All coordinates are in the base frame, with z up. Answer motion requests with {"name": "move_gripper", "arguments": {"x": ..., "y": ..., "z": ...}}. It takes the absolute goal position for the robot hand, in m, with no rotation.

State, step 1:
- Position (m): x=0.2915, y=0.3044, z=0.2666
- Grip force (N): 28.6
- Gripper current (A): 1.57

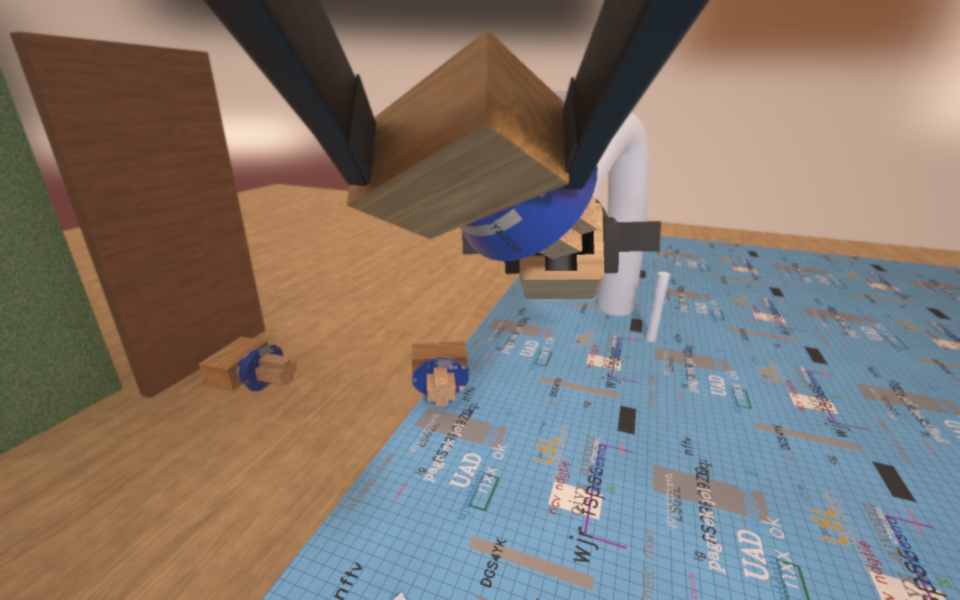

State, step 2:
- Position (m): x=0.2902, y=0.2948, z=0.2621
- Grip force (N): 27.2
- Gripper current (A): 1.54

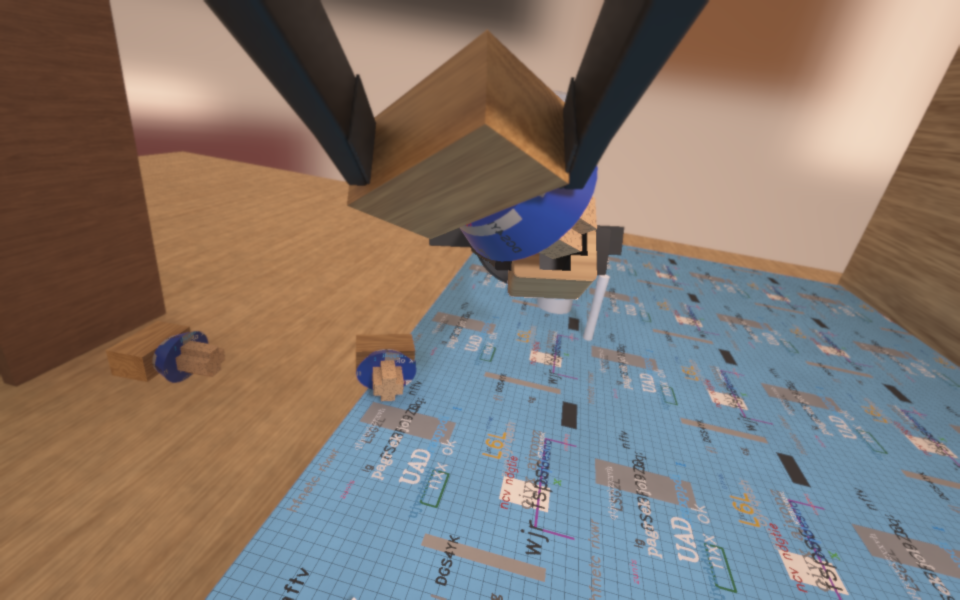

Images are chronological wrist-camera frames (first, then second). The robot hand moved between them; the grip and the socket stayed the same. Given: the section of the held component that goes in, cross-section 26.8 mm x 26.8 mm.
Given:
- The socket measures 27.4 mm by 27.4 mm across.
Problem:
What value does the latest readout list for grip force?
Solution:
27.2 N
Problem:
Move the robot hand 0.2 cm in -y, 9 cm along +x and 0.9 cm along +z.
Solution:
{"name": "move_gripper", "arguments": {"x": 0.3802, "y": 0.2928, "z": 0.2711}}
